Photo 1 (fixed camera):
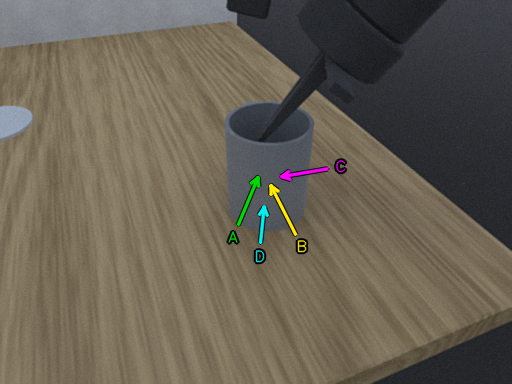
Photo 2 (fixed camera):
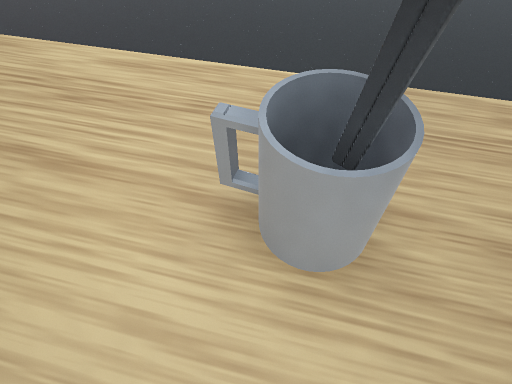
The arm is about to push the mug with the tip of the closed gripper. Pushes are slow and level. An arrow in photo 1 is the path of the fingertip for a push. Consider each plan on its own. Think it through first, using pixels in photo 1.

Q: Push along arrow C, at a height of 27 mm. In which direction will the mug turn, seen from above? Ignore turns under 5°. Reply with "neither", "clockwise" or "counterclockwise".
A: Center of mass: [265, 168]
Path: [327, 169] to [281, 176]
The line of the push goes through the center of mass.
That leaves almost no lever to turn it.
Answer: neither

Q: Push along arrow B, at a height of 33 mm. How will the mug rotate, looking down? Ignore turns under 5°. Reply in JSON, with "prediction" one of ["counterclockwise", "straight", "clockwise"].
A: Center of mass: [265, 168]
Path: [295, 234] to [271, 185]
Looking along the push, its line passes 1 mm left of the center of mass.
That leaves almost no lever to turn it.
Answer: {"prediction": "straight"}
